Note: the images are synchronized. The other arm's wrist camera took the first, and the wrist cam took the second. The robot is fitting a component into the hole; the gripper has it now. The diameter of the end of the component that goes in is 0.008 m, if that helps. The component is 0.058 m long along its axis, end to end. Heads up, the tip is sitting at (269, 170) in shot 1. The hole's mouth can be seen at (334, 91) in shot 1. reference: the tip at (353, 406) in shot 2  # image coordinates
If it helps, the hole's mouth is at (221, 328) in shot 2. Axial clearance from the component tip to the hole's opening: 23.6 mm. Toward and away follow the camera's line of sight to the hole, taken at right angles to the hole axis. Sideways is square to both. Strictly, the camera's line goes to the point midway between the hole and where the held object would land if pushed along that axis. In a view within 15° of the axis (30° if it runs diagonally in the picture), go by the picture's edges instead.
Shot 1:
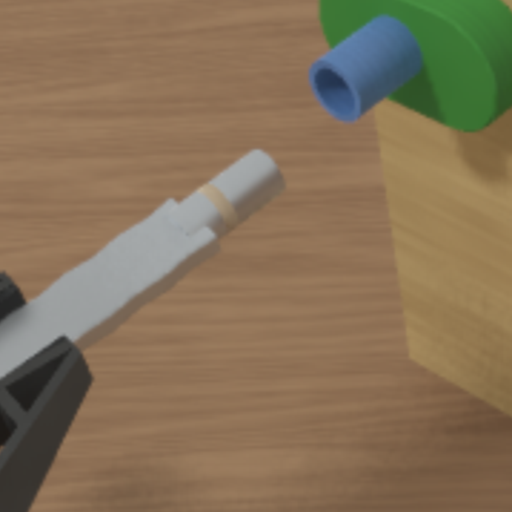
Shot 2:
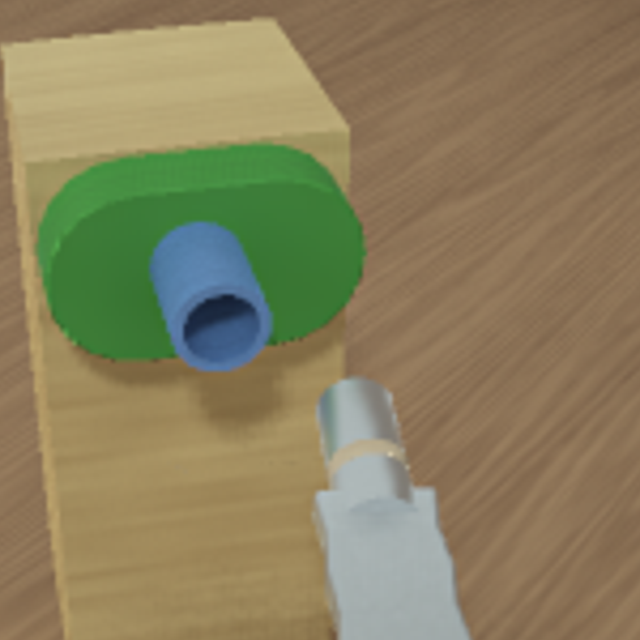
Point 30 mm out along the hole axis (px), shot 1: (203, 189)
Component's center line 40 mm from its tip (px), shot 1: (55, 327)
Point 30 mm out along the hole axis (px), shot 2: (281, 484)
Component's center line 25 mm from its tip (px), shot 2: (391, 586)
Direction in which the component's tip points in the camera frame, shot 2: [-0.03, -0.66, 0.75]
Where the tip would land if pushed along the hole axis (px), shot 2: (298, 292)
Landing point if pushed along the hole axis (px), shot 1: (372, 92)

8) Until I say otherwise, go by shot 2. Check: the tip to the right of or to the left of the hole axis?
Right

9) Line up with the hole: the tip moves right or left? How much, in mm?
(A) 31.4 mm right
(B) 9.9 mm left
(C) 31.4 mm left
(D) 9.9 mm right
B

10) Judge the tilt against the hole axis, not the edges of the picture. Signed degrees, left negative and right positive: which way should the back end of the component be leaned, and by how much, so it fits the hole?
+9°

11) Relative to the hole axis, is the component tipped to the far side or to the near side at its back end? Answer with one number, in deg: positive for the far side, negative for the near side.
3

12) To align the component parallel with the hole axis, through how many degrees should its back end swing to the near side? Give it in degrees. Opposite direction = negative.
3

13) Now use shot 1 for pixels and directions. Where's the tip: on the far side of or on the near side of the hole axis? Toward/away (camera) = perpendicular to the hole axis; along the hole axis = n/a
Near side

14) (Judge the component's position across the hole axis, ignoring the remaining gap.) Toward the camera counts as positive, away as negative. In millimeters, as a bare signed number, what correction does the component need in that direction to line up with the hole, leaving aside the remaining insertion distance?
-9.2
